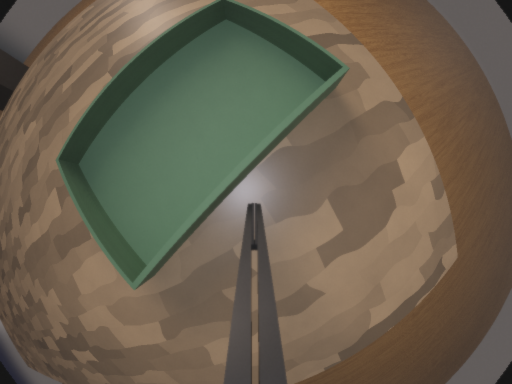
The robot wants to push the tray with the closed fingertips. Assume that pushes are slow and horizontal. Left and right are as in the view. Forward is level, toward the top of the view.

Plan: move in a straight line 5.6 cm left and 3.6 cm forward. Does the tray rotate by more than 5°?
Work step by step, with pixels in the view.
The push goes from (254, 206) to (172, 152).
In the view, it goes mostly left.
The center of mass is at (180, 113).
The push's line passes below the center of mass.
Pushing left, below the center of mass, turns it clockwise.
Answer: Yes
